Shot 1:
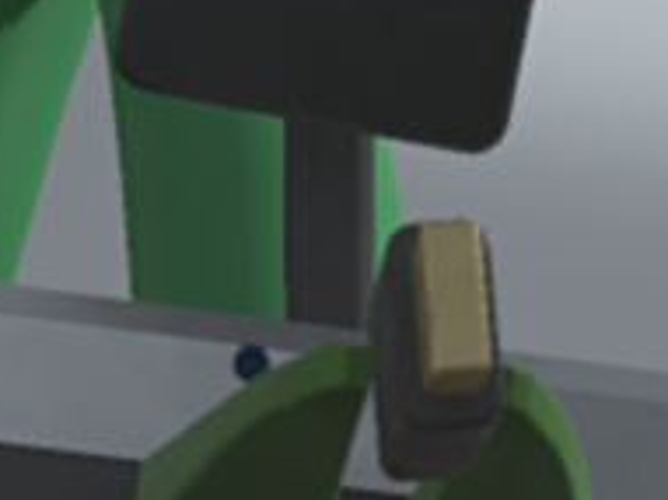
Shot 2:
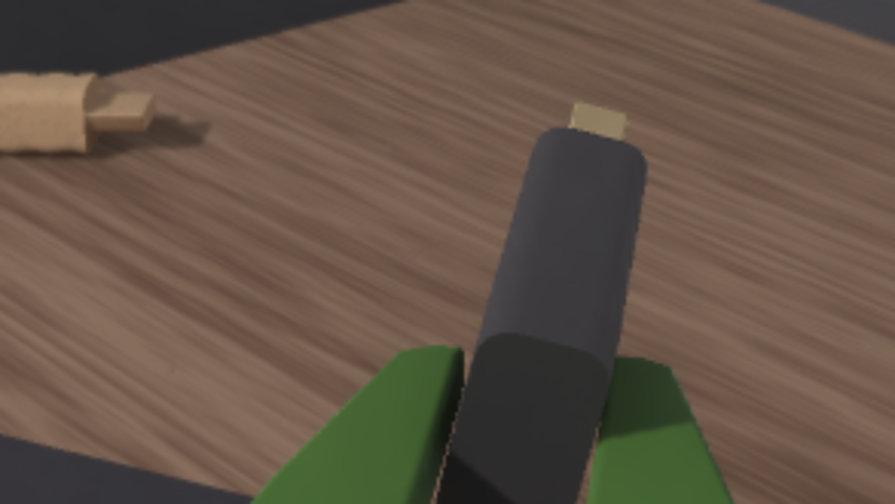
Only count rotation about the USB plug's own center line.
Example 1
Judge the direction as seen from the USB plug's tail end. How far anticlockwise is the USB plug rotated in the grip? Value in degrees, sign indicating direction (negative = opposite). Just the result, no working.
-12
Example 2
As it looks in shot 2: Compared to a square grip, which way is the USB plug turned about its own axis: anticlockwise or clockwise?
Clockwise
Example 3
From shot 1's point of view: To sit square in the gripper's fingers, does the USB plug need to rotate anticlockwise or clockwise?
Clockwise
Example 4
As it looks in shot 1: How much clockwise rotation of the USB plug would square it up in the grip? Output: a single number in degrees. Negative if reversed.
12
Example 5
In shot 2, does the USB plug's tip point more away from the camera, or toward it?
Away
